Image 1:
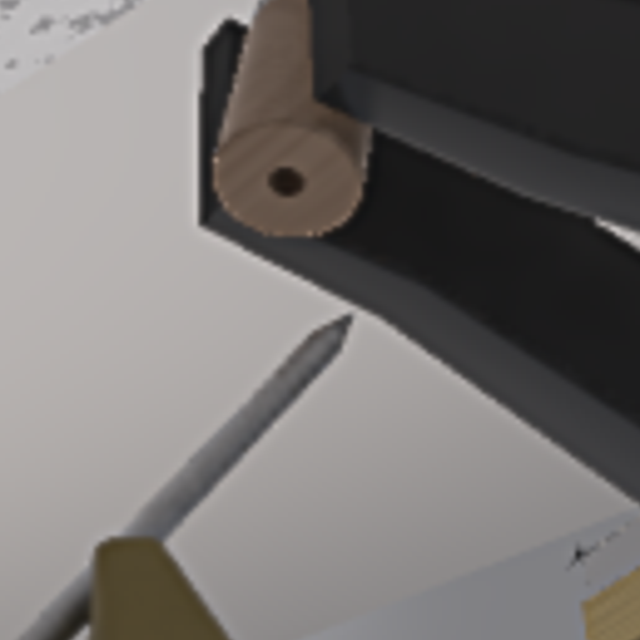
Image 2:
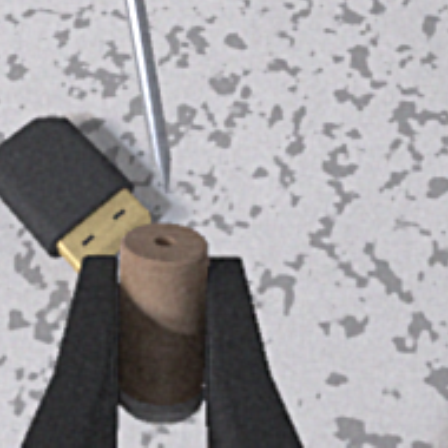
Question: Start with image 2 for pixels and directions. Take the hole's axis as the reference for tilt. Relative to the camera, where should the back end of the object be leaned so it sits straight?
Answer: Toward the camera
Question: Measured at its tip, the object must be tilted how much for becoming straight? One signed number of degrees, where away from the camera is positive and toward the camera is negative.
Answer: +21°
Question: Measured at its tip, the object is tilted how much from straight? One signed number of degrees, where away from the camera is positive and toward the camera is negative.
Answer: -21°
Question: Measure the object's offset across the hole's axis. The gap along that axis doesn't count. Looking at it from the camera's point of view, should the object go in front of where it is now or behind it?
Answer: behind
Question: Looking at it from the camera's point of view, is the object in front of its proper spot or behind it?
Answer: front
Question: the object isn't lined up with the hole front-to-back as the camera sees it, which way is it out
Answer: forward, toward the camera
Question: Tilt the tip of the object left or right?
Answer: Left
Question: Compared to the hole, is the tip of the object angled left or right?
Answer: Right.
